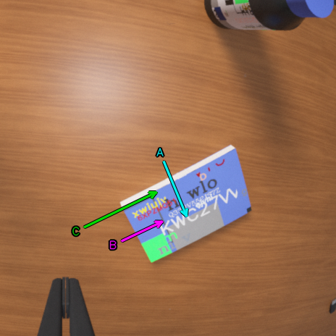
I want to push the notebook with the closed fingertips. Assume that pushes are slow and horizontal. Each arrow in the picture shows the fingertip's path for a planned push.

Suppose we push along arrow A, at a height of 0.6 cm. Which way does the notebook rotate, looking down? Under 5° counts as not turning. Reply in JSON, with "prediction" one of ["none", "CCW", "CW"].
{"prediction": "CCW"}
